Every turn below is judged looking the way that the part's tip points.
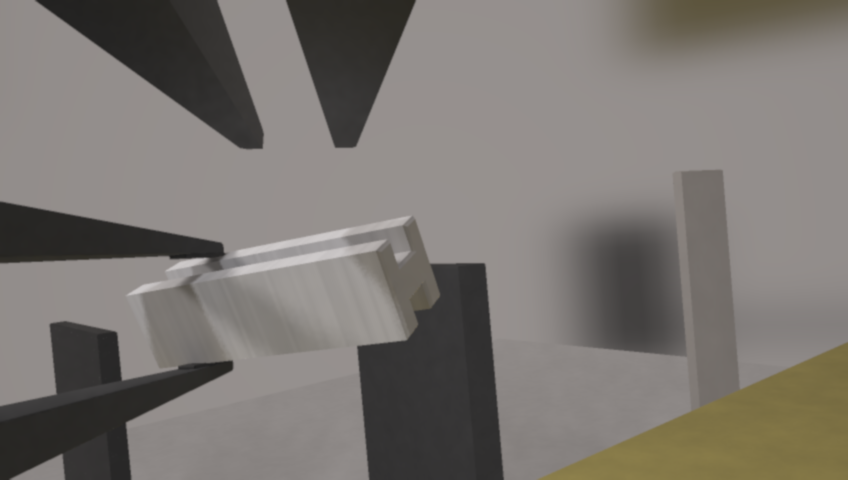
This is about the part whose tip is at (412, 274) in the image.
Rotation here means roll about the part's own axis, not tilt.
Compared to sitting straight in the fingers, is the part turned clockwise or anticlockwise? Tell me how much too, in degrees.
clockwise, 22°
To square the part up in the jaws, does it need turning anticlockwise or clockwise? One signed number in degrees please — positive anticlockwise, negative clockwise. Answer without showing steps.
22
